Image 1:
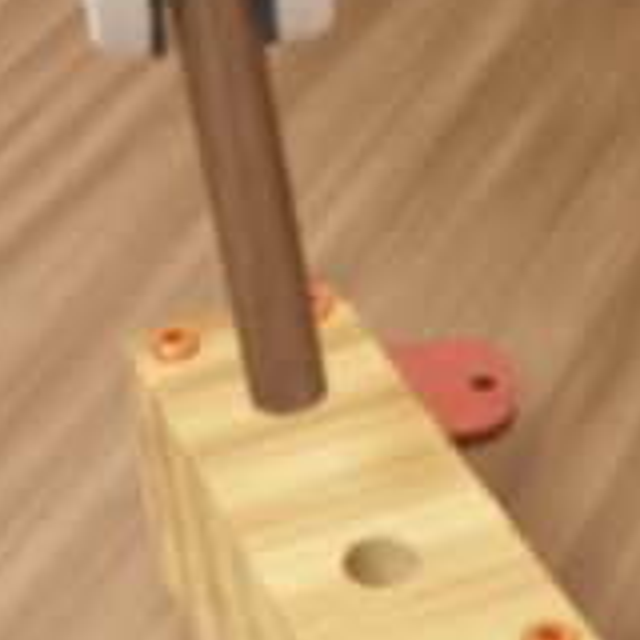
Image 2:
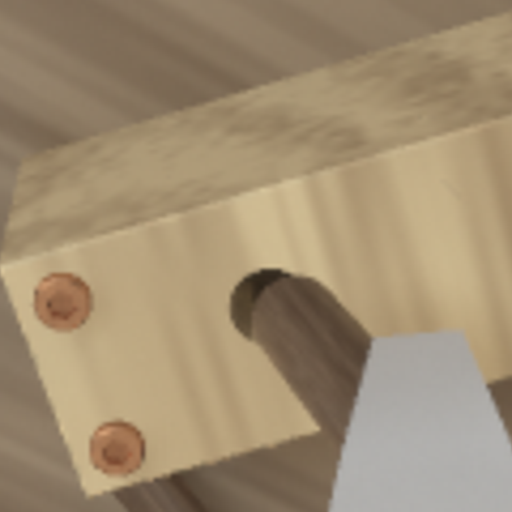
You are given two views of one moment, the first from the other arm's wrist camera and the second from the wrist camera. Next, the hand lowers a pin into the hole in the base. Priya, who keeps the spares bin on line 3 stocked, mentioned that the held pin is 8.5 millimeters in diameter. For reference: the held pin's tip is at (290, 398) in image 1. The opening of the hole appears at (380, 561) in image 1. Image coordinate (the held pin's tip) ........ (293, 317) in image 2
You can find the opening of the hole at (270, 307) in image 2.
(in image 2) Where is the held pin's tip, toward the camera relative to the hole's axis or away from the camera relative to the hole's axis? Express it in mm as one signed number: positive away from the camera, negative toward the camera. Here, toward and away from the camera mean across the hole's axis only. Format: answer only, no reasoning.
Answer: -8.3
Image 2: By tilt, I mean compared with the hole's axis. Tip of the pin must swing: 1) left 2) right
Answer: 2
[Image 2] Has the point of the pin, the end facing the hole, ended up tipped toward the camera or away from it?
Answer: Away from it
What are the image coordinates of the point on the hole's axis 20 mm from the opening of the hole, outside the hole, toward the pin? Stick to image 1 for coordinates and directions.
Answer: (372, 422)
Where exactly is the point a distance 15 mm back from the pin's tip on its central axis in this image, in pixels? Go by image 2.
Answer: (334, 366)
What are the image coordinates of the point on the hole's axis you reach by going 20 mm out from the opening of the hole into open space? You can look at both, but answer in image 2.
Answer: (279, 383)
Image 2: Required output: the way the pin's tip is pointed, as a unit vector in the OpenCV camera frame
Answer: [-0.23, -0.35, 0.91]
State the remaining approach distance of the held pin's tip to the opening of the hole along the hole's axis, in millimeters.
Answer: 23.5 mm
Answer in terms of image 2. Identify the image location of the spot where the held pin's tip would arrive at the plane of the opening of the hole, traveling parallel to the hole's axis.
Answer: (280, 232)
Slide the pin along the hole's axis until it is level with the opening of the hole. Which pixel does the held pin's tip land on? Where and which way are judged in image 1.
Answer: (304, 563)
